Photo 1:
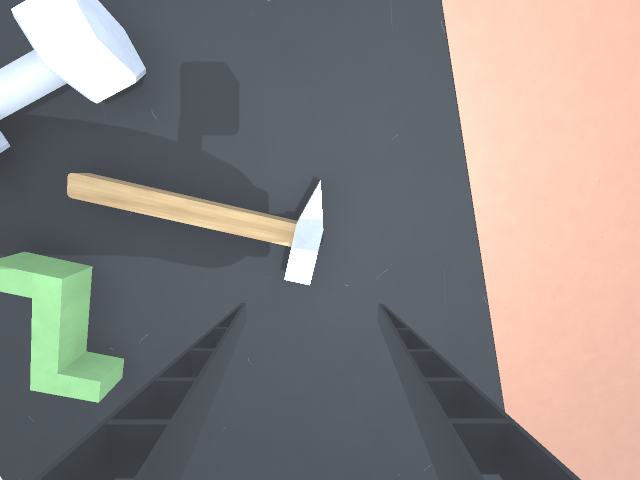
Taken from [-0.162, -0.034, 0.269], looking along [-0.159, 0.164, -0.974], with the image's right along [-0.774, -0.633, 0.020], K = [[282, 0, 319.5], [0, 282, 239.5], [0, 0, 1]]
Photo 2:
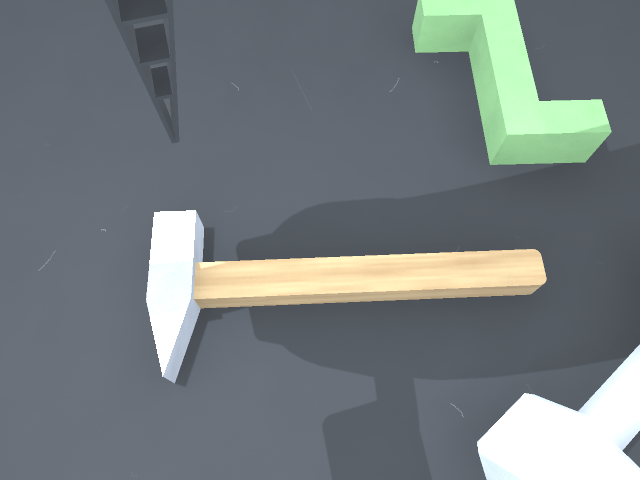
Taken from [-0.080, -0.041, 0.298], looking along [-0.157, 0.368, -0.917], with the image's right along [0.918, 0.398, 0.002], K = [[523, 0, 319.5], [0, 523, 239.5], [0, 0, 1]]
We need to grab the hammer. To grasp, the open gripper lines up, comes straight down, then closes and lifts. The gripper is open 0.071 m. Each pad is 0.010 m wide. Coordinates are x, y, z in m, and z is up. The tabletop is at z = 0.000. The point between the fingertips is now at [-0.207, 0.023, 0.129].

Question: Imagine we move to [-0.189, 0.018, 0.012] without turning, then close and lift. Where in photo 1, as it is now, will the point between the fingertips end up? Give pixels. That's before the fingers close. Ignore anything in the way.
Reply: [301, 236]

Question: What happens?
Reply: A finger hits the hammer on the way in.

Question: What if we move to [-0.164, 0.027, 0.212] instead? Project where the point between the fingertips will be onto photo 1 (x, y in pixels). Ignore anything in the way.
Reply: [154, 389]

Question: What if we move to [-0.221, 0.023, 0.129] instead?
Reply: [331, 327]
